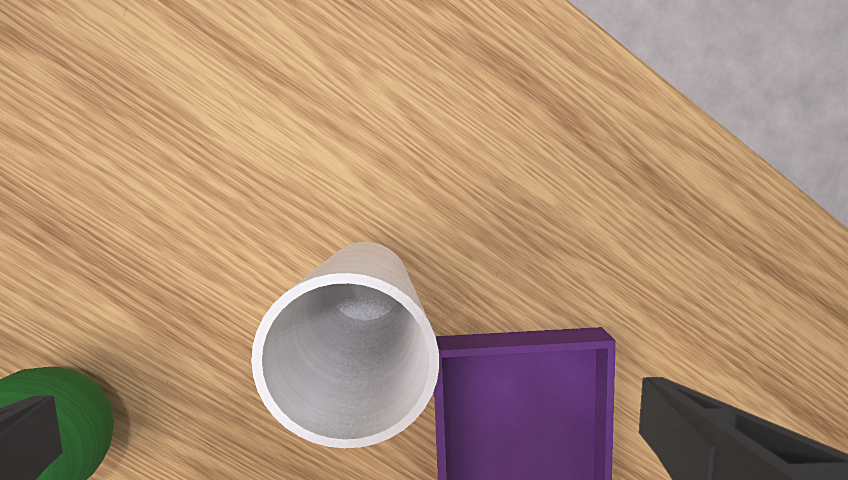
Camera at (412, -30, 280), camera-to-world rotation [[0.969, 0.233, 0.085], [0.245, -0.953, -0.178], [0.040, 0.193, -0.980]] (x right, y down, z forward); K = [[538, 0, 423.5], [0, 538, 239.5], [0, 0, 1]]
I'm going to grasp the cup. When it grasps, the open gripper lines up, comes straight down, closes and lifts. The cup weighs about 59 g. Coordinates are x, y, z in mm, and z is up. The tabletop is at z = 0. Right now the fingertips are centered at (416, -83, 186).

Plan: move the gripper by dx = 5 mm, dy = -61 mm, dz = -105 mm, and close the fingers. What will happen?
It slips out as the fingers close.
